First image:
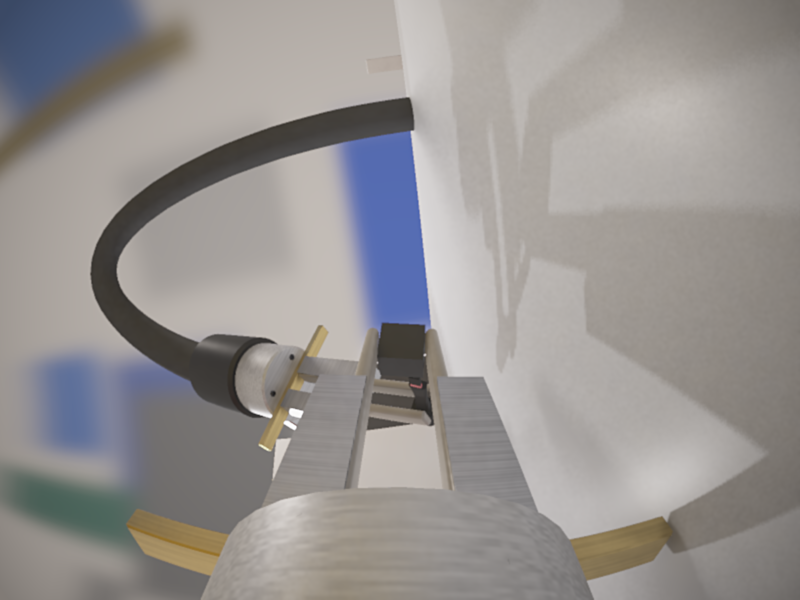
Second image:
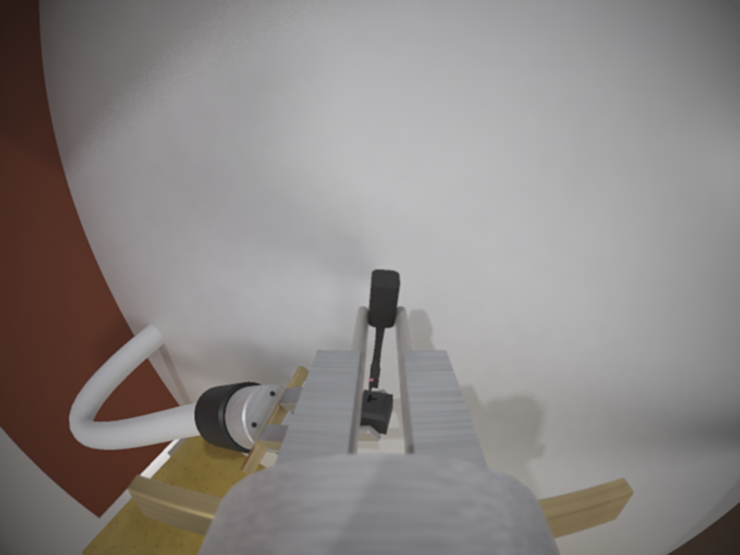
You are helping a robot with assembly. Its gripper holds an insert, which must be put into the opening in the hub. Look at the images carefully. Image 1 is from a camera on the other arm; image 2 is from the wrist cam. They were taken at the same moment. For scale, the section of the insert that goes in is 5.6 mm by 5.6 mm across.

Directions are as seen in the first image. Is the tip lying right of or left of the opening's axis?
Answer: Right
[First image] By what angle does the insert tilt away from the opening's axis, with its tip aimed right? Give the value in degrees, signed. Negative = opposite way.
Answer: -5
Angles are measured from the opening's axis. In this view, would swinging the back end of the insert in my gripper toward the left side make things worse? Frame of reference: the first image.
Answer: No
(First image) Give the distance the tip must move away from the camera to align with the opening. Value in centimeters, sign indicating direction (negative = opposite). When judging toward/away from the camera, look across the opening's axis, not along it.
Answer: 0.0
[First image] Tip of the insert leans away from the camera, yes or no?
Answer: No
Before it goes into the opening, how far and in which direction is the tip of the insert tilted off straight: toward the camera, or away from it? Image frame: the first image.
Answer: 4° toward the camera
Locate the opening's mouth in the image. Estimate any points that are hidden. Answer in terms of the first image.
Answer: (408, 366)
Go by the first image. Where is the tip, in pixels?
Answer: (415, 374)
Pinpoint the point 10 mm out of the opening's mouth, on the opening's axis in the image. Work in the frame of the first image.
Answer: (409, 375)
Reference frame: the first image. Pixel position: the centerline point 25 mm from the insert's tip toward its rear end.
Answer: (419, 391)
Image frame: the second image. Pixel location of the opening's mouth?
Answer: (372, 398)
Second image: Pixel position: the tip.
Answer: (373, 387)
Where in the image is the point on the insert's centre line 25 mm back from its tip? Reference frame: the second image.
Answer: (376, 358)
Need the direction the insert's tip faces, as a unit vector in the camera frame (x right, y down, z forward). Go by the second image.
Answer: [-0.07, 0.84, 0.54]
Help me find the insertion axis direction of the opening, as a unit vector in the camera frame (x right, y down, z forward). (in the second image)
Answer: [0.03, 0.81, 0.59]
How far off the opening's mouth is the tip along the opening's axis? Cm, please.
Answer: 0.8 cm
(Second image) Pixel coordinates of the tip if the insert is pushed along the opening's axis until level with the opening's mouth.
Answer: (373, 394)
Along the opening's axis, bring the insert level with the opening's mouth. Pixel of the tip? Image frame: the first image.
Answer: (414, 366)
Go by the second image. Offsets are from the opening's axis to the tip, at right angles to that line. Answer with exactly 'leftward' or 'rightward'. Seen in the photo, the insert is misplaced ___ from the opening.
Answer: rightward
